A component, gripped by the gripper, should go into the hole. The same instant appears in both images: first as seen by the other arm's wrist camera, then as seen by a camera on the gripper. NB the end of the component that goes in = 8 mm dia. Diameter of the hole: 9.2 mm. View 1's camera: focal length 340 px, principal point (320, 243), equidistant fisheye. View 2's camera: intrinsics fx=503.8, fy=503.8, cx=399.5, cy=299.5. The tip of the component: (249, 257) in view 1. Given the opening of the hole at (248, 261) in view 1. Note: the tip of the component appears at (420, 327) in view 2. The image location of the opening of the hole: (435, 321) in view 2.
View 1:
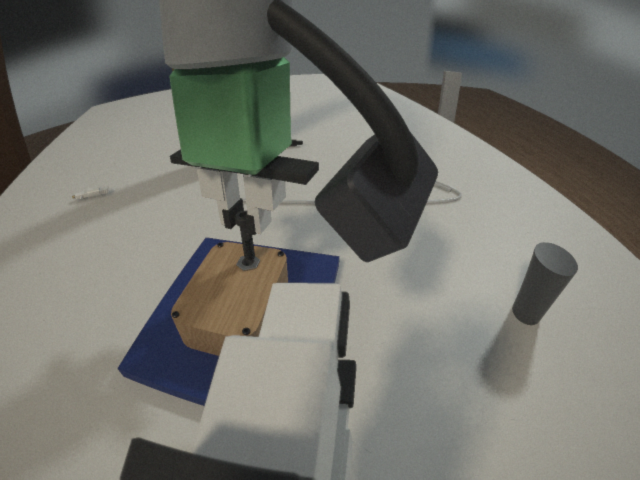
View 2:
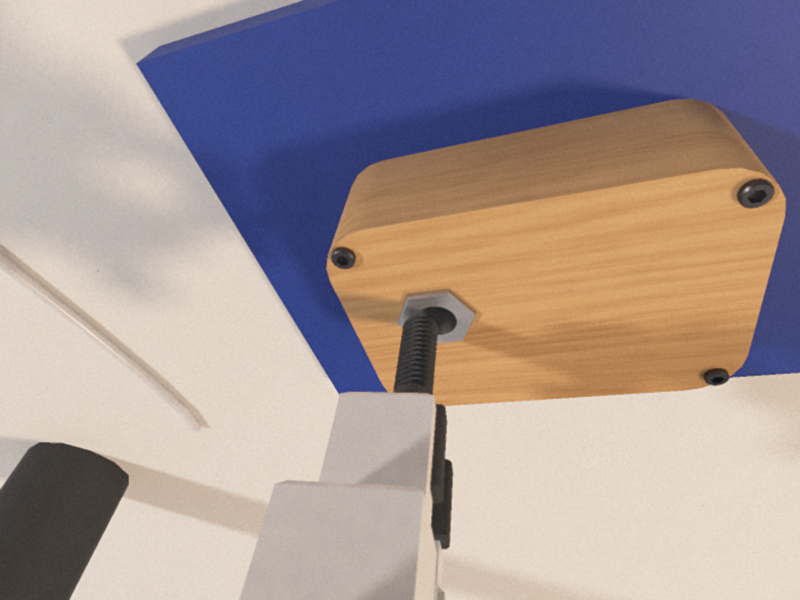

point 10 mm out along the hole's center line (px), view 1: (246, 250)
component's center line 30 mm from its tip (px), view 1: (244, 222)
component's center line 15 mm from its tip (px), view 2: (414, 383)
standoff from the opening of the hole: 2 mm
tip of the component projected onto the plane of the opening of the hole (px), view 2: (421, 321)
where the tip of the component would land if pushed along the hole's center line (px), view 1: (250, 258)
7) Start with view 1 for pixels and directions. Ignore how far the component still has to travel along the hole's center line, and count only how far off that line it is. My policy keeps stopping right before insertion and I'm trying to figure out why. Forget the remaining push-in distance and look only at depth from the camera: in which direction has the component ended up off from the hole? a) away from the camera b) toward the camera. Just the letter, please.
a
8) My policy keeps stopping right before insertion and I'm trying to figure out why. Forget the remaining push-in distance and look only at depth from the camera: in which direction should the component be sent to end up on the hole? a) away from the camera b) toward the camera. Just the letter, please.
b
